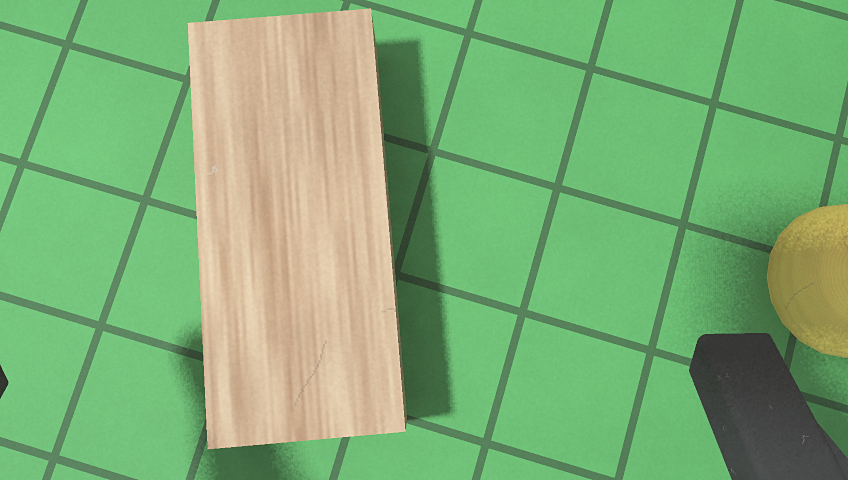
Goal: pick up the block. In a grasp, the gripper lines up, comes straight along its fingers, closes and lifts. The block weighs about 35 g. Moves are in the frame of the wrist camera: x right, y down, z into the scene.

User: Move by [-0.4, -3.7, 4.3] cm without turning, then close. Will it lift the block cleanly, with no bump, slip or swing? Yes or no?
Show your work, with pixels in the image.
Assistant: Open fingertips: [100, 144] and [598, 137]
Their height above the table: 1.2 cm
Way in: clear.
The fingers overlap it by 1.5 cm from their tips.
Width at the pads: 3.5 cm
Once gripped, the pads press on it head-on.
Weight: about 35 g
Center of mass: [301, 228]
The pads can hold that.
Answer: Yes

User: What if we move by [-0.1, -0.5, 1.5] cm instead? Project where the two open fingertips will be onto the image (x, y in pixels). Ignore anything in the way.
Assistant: [49, 321] and [656, 311]

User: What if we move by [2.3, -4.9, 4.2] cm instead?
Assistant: [235, 79] and [735, 73]

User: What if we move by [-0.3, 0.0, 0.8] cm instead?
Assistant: [10, 356] and [655, 345]

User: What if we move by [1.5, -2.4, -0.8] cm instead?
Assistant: [84, 193] and [824, 182]

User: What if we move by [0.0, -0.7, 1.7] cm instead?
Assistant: [58, 305] and [657, 295]

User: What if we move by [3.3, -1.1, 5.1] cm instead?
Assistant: [295, 271] and [766, 264]
